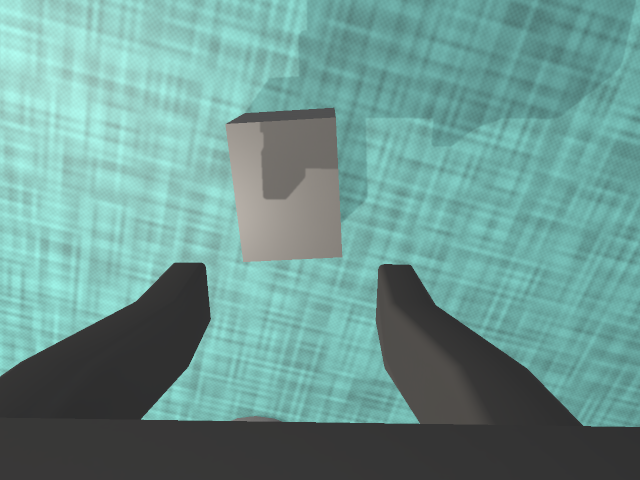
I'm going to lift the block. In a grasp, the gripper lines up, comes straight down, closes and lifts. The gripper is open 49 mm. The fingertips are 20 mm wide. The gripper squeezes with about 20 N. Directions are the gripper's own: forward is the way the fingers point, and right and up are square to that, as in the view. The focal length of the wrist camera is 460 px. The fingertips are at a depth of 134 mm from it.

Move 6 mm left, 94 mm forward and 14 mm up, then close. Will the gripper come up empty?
No

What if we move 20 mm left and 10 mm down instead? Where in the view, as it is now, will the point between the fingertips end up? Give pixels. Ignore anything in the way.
(225, 322)

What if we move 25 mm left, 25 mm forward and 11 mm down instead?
(226, 289)

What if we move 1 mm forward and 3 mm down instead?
(293, 302)

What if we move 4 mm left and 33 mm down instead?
(283, 386)
